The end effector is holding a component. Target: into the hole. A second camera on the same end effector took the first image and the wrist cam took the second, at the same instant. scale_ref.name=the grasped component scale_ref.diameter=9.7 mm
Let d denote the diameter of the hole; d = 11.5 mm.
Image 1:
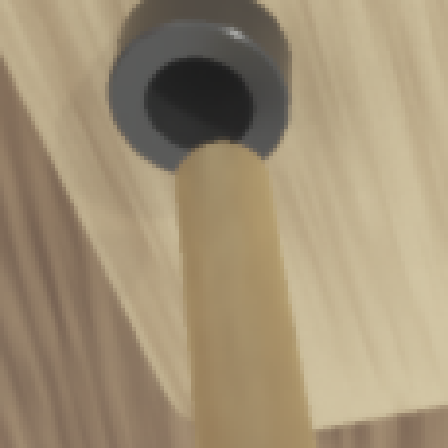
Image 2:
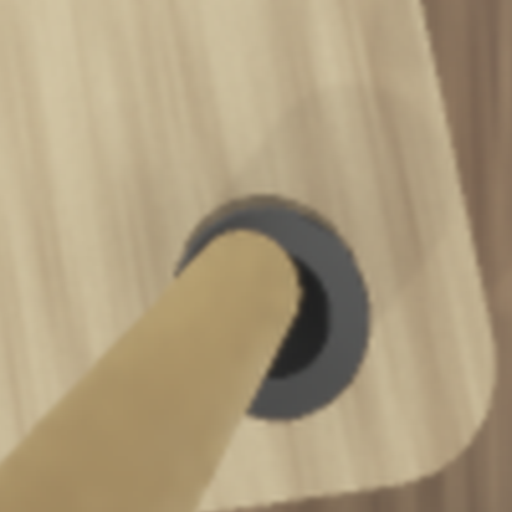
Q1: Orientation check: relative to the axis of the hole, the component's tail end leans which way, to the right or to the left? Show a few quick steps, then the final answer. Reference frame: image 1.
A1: Tip at (222, 183)
30 mm back along its center line: (246, 376)
If it were straight, that would be at (201, 379)
The difference has a component of 44.7 px to the right
At about 11.71 px/mm, that's 44.7 / 11.71 = 3.8 mm
Its tail end leans asin(3.8 / 30) = 7° that way, so its tip points to the left
Answer: right
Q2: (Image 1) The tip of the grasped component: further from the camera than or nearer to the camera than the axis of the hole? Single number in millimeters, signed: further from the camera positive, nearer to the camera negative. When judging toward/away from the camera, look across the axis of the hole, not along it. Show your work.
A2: Tip at (222, 183), hole at (199, 106)
Gap along the axis ≈ 9.2 mm
Pushed straight in, it lands at (228, 134)
Its miss has a component of 23.8 px further from the camera
Scale that way ≈ 8.05 px/mm
Offset = 23.8 / 8.05 = 3.0 mm
Answer: +3.0
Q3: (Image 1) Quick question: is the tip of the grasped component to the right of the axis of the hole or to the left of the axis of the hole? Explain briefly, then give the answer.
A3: Tip at (222, 183), hole at (199, 106)
Gap along the axis ≈ 9.2 mm
Pushed straight in, it lands at (228, 134)
Its miss has a component of 31.7 px to the right
Scale that way ≈ 9.57 px/mm
Offset = 31.7 / 9.57 = 3.3 mm
Answer: right
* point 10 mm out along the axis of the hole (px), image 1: (192, 158)
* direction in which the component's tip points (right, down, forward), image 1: [-0.21, -0.68, 0.70]
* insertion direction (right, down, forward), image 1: [-0.08, -0.69, 0.72]
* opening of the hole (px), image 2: (270, 313)
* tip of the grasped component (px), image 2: (245, 287)
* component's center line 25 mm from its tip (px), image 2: (208, 339)
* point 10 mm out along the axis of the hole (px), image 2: (274, 334)
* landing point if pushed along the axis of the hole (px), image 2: (244, 270)
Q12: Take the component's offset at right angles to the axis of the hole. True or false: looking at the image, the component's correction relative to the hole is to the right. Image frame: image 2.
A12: True
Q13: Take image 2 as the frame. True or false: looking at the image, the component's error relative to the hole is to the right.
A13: False
